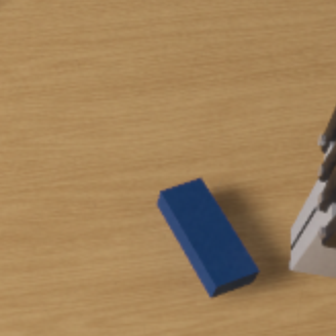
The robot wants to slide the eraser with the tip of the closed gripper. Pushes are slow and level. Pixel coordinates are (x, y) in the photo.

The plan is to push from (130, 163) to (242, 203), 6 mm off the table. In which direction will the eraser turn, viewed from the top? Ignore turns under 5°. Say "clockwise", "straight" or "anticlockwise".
clockwise
